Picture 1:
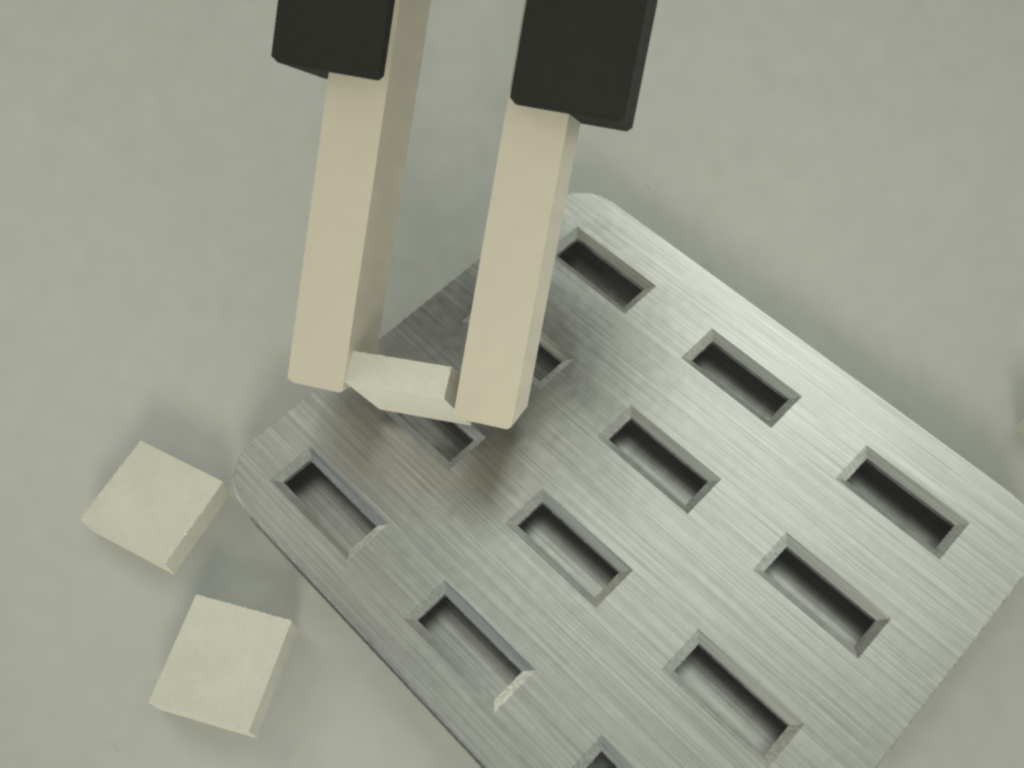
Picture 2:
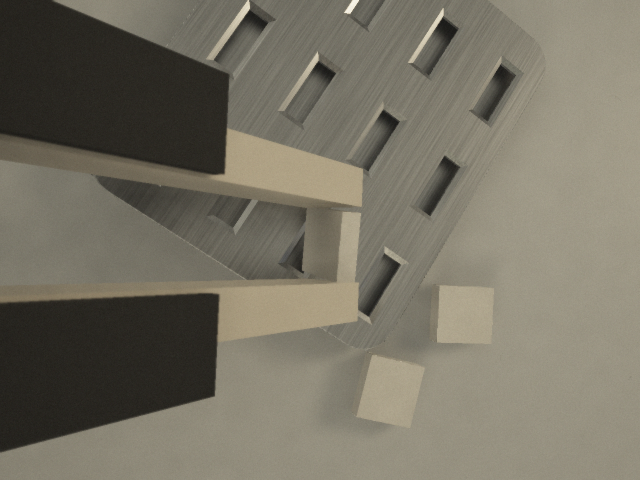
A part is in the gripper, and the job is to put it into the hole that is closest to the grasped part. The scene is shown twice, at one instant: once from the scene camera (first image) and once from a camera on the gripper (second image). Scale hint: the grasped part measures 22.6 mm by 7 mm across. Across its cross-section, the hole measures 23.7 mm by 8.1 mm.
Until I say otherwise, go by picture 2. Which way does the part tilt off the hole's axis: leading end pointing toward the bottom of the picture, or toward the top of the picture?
Up
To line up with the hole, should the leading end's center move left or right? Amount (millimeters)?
Right, 0.9 mm
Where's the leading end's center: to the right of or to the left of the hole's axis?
Left
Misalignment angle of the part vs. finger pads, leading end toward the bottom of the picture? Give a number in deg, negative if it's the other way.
-6.9
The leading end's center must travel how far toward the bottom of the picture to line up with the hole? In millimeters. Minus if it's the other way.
0.5
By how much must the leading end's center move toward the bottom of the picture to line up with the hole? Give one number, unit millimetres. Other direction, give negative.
0.5
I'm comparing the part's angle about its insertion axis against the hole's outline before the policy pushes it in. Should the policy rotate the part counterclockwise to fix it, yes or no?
No.
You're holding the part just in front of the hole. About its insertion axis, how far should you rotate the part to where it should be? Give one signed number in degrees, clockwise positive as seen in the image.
+30.8°
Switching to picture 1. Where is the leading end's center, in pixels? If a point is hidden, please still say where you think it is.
x=428, y=403
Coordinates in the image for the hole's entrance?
x=427, y=417
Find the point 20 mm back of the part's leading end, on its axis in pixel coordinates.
x=403, y=379
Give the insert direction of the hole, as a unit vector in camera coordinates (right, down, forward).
[0.01, 0.50, 0.87]
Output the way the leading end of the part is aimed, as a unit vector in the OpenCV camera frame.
[0.19, 0.27, 0.94]
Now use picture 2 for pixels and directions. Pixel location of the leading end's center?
x=312, y=239
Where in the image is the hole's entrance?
x=312, y=240
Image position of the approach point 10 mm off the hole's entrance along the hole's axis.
x=318, y=240
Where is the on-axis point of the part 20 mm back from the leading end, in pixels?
x=341, y=246
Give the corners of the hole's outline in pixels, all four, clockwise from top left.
x=320, y=207, x=338, y=220, x=303, y=274, x=285, y=261
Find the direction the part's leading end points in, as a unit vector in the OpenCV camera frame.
[-0.48, -0.12, 0.87]
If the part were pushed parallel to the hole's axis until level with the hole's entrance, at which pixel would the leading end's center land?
x=309, y=239
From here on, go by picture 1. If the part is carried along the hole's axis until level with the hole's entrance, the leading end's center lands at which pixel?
x=430, y=414
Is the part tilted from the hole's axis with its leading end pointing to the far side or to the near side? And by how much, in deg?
Far side, 11.5°
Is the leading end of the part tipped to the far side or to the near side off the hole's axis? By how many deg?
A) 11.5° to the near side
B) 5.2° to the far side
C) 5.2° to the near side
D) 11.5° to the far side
D
